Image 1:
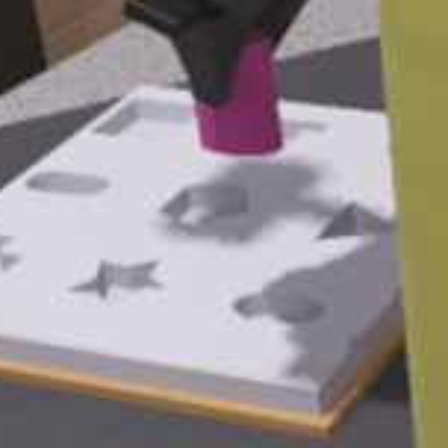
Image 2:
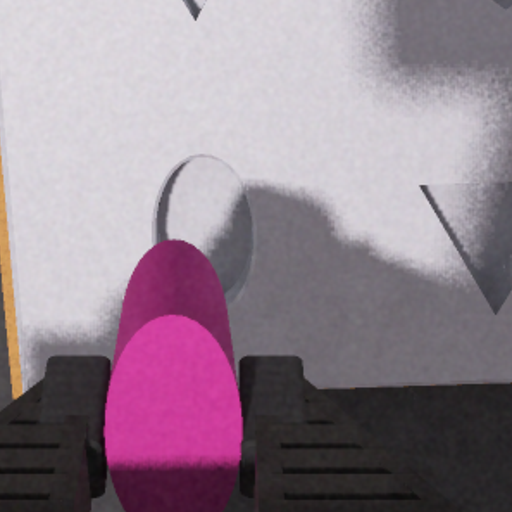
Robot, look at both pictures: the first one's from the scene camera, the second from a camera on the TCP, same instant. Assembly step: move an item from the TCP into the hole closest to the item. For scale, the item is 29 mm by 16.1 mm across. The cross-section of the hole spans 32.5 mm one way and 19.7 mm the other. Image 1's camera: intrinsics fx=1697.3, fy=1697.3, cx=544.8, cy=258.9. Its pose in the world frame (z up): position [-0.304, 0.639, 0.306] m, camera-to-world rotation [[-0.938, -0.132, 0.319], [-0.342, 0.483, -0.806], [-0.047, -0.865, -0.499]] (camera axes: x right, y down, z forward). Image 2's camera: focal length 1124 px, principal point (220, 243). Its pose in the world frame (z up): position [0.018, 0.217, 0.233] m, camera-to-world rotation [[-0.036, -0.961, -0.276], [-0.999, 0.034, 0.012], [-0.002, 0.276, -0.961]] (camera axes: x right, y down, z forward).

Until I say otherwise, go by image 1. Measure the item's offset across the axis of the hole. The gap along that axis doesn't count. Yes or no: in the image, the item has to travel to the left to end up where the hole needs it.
No

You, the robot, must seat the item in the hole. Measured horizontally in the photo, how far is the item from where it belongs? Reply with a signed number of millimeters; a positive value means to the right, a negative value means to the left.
-3.8 mm

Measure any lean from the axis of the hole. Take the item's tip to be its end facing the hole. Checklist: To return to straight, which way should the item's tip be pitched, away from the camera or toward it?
The tip should be pitched 3° away from the camera.

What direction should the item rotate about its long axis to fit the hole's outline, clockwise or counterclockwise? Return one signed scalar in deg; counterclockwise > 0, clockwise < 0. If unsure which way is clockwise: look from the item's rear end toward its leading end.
+2

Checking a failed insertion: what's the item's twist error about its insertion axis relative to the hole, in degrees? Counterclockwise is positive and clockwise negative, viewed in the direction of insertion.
-2°

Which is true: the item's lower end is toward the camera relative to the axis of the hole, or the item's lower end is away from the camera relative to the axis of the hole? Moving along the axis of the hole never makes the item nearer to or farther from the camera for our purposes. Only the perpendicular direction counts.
toward

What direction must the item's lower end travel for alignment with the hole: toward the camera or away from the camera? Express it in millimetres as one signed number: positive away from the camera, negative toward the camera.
+1.5
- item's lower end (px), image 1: (242, 145)
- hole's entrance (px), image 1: (278, 306)
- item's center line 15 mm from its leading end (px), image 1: (235, 100)
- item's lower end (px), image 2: (174, 334)
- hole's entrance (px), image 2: (204, 237)
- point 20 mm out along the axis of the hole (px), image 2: (202, 267)
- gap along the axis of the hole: 60.7 mm
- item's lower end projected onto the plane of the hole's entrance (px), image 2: (187, 226)
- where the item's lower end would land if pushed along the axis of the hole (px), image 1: (267, 310)

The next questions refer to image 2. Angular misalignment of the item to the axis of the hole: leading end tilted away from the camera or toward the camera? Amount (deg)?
away, 2°
